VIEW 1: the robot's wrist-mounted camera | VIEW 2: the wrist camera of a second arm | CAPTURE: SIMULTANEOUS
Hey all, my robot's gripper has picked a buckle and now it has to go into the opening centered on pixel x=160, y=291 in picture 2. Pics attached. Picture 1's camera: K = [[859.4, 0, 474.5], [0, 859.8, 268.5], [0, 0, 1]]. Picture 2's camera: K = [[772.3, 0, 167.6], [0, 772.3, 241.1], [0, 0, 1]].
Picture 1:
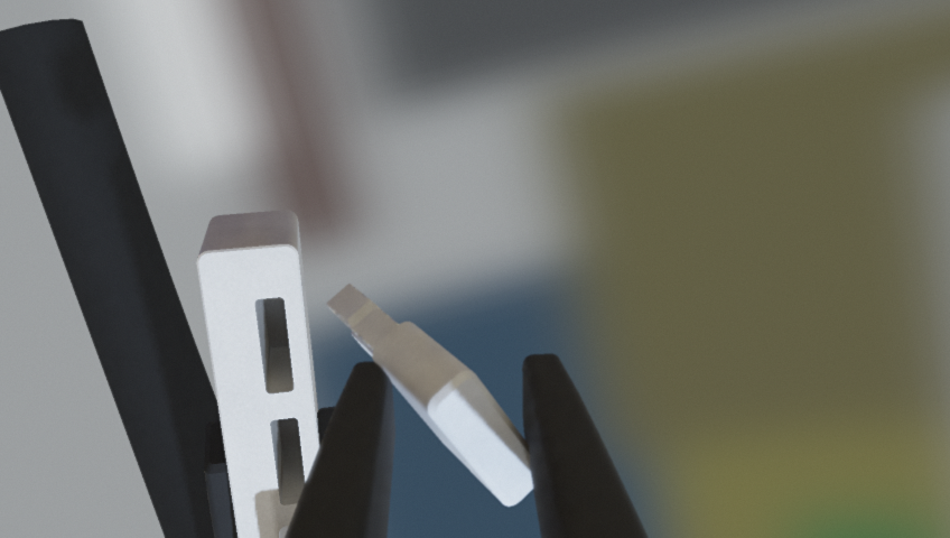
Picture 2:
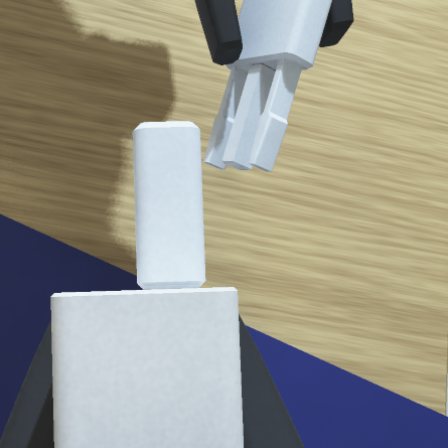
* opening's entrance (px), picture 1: (274, 346)
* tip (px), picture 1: (367, 329)
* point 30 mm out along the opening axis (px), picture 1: (271, 406)
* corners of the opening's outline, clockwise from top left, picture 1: (254, 299), (283, 296), (294, 391), (266, 394)
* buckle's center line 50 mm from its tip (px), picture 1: (492, 443)
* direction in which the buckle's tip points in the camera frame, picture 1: [-0.50, -0.30, 0.81]
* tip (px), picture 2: (236, 166)
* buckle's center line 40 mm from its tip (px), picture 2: (279, 22)
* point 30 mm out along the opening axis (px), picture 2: (156, 166)
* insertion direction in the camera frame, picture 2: [0.03, 1.00, -0.07]
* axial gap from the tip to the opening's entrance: 31.9 mm
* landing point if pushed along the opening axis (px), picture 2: (241, 289)
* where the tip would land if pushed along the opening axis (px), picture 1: (357, 276)

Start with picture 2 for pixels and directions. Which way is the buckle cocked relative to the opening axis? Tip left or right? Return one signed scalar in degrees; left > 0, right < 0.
19

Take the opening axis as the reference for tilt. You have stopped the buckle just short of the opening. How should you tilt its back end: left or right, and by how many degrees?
Left, 19°

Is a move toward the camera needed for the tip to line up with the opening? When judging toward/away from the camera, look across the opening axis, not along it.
yes

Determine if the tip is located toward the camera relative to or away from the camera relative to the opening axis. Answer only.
away

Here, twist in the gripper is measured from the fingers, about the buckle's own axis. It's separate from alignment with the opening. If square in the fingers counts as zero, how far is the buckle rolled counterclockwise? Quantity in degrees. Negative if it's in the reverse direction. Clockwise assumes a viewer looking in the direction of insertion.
31

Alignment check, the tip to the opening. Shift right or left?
left

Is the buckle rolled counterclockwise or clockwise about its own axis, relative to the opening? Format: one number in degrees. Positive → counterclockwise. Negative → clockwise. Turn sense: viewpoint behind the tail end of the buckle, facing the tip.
31

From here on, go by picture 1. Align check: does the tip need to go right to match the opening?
no

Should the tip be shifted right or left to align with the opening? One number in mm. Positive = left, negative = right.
20.5

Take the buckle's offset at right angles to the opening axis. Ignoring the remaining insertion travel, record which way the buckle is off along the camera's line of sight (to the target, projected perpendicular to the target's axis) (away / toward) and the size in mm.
Toward, 16.9 mm

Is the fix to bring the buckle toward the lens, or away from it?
Away from the lens, 16.9 mm.
